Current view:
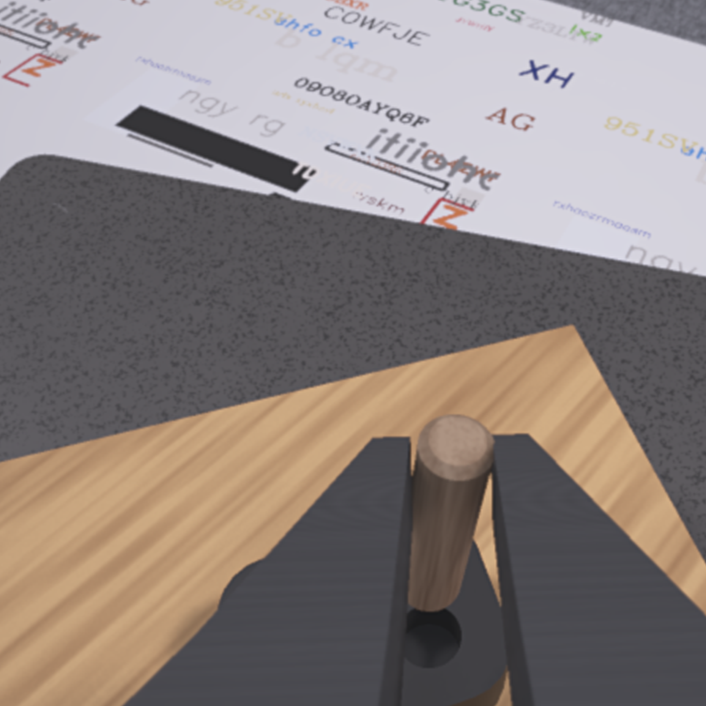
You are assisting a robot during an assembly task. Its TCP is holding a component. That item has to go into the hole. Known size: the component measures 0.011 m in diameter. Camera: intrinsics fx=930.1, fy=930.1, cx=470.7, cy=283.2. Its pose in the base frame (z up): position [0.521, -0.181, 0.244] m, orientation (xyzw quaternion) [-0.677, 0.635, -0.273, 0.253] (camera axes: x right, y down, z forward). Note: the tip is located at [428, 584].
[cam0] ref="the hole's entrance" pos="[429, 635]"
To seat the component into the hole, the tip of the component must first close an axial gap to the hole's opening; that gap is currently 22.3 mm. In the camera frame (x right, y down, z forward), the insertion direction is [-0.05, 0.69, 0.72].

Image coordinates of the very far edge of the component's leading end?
[428, 562]

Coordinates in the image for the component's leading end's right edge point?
[451, 585]

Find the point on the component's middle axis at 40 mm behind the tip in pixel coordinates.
[455, 453]

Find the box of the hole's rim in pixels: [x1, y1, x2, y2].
[397, 604, 461, 668]

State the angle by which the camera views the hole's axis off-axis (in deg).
23°

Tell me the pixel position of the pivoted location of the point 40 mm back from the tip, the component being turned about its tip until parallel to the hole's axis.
[432, 454]

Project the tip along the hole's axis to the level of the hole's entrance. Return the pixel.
[426, 637]

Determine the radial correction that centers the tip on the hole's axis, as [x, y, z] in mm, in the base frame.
[0.5, -0.5, 0.0]

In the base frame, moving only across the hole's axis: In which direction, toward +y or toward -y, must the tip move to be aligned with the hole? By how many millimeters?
-y, 1 mm

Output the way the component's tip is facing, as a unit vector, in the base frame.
[-0.01, 0.08, -1.00]

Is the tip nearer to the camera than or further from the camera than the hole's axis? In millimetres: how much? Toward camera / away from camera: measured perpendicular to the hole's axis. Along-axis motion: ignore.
0 mm

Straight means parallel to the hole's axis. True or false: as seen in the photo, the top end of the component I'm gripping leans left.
False

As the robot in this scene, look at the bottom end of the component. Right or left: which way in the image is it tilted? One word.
left

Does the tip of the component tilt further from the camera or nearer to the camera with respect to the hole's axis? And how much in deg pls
0°

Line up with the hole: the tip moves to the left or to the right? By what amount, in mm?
Right, 1 mm
